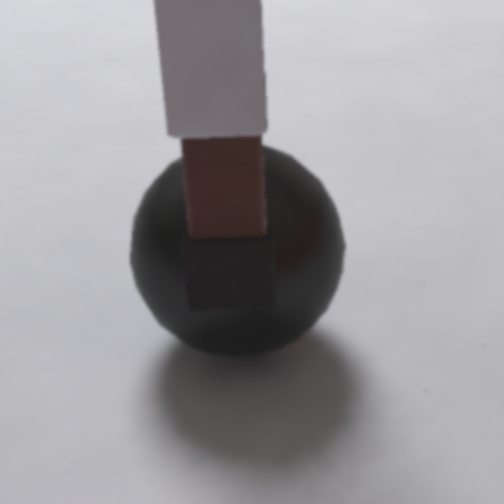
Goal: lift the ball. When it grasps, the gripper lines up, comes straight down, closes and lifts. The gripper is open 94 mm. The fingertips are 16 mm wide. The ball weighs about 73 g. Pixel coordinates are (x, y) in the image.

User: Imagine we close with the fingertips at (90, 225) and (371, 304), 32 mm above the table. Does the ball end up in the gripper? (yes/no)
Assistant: yes
